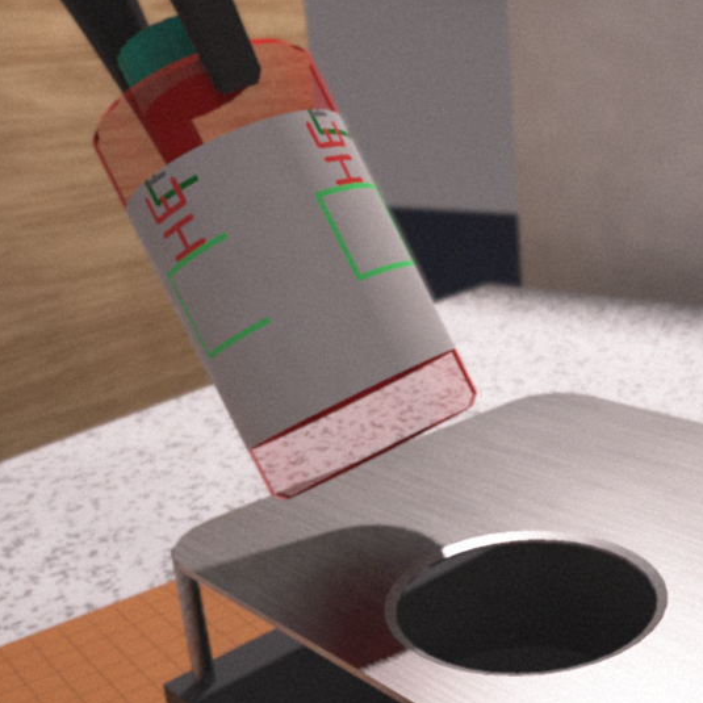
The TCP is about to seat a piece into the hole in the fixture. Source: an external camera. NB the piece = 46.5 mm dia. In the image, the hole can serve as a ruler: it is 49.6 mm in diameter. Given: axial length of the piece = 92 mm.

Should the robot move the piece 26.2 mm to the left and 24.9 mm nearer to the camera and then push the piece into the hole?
Not yet. That move goes the wrong way. Swing the piece's top 22° to the right and 19° nearer to the camera, pivoting on its leading end. Move the piece 26.2 mm to the right and 24.9 mm nearer to the camera. Then guide it straight in.

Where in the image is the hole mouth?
[525, 594]

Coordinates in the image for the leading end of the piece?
[380, 452]

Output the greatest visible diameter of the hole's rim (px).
262

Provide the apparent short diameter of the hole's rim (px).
132

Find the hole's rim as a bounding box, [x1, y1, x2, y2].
[395, 535, 657, 669]

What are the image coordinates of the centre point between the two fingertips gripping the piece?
[219, 139]

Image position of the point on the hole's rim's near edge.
[541, 668]

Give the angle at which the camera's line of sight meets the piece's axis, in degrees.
89

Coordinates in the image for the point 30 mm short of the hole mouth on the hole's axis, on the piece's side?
[517, 448]

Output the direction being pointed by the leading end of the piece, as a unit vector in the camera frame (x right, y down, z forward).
[0.45, 0.89, 0.03]

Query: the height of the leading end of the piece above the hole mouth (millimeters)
21.6

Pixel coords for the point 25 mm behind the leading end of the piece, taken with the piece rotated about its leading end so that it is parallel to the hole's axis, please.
[367, 334]

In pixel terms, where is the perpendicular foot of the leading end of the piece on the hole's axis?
[519, 490]

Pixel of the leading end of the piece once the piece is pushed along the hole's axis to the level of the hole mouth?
[390, 547]
